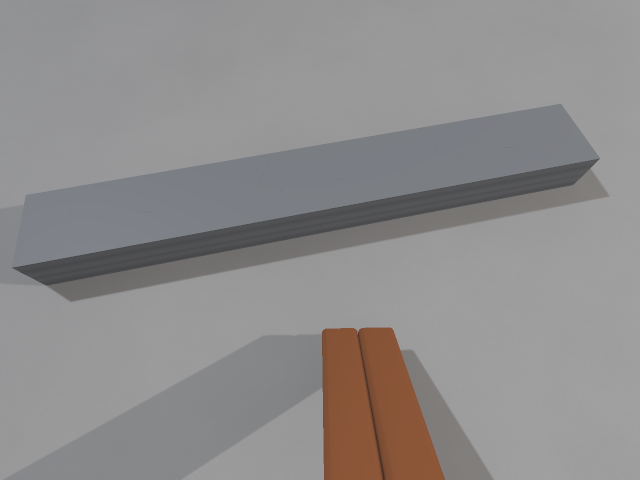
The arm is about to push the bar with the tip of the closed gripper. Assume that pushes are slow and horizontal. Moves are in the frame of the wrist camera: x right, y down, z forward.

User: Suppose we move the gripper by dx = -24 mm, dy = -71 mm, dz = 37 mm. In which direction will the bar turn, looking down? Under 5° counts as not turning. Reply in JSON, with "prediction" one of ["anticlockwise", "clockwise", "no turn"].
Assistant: {"prediction": "clockwise"}

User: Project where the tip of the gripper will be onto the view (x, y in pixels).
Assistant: (286, 137)

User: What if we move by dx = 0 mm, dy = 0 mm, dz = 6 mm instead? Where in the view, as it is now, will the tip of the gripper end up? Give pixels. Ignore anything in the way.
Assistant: (355, 337)
